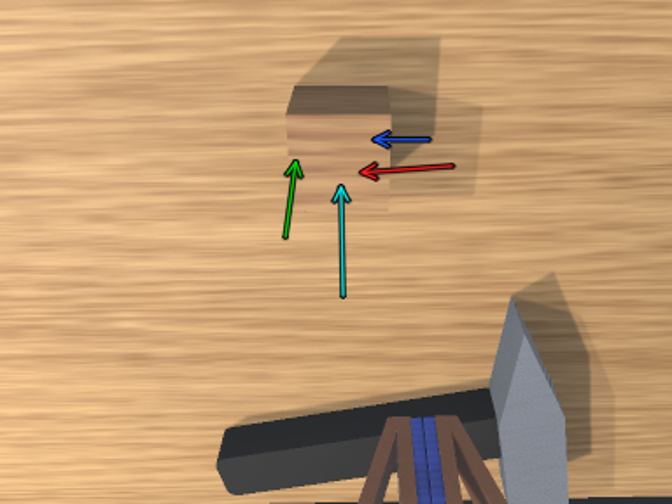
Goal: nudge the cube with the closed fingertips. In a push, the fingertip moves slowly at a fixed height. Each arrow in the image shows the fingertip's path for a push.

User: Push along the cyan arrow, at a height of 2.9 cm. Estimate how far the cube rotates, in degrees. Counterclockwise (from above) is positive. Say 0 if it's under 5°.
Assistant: 0
